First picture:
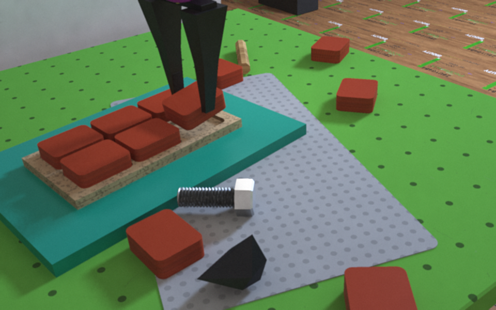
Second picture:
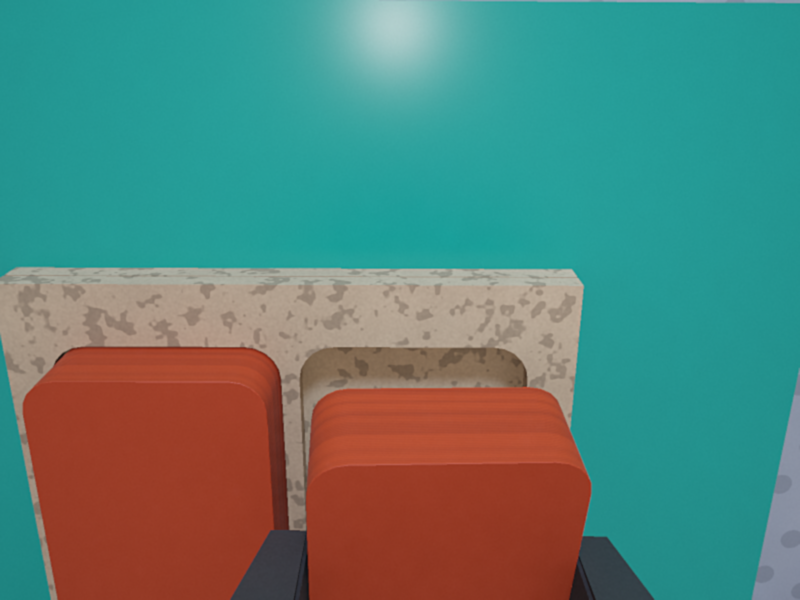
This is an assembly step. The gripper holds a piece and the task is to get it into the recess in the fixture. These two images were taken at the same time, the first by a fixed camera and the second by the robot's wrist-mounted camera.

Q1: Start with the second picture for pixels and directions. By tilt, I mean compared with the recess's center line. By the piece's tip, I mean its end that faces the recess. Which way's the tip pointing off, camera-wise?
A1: Toward the camera.
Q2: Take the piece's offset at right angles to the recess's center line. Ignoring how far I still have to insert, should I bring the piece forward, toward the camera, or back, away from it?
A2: I should bring it back.
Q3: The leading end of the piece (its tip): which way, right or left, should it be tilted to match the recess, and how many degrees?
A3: Right, 3°
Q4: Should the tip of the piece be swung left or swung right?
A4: It should be swung right.
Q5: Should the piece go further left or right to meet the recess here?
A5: left
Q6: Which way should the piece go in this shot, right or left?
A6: It should go left.
